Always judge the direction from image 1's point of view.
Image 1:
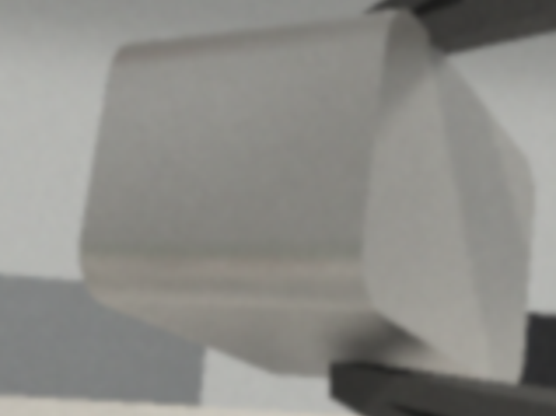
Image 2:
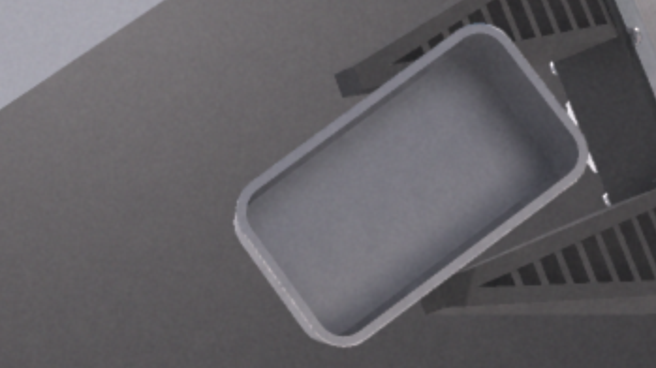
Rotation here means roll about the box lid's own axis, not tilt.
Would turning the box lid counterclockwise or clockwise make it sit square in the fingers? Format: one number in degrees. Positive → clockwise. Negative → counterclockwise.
-16
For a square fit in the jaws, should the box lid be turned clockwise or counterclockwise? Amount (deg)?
16° counterclockwise
